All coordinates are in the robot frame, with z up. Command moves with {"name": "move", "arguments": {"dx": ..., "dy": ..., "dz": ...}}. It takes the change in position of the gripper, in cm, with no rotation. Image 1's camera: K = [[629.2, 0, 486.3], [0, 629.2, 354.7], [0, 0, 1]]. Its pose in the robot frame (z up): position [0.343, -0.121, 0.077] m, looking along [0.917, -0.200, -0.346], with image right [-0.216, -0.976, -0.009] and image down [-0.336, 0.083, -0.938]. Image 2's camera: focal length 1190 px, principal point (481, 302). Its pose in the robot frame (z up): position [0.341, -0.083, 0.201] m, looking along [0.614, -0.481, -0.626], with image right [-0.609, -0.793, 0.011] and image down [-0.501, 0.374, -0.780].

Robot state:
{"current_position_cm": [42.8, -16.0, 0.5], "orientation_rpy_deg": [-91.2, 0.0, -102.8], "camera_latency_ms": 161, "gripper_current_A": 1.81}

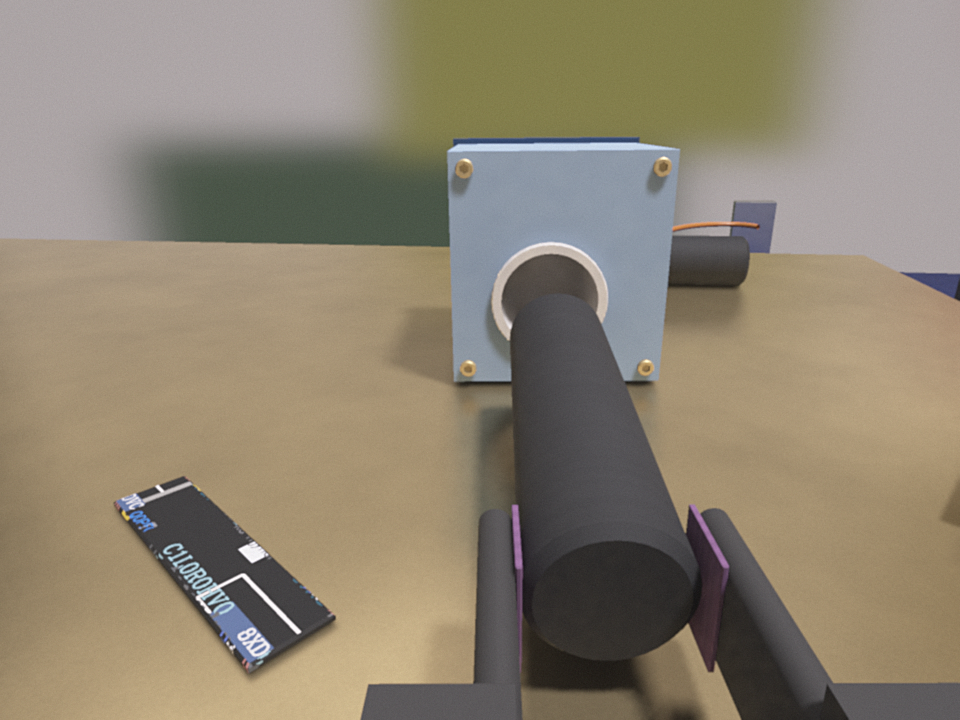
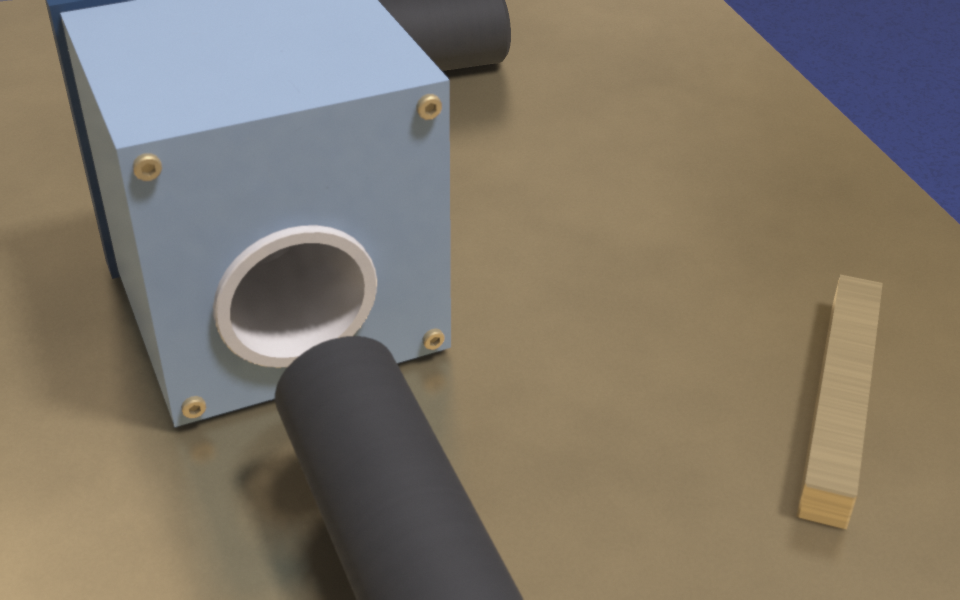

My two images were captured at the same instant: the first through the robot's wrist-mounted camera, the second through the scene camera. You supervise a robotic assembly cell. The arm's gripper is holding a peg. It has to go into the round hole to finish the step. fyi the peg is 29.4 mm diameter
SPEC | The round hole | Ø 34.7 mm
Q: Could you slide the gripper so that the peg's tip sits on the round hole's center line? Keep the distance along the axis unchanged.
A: {"name": "move", "arguments": {"dx": 0.0, "dy": 0.0, "dz": 0.4}}
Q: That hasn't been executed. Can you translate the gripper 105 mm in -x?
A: {"name": "move", "arguments": {"dx": -10.5, "dy": 0.0, "dz": 0.0}}
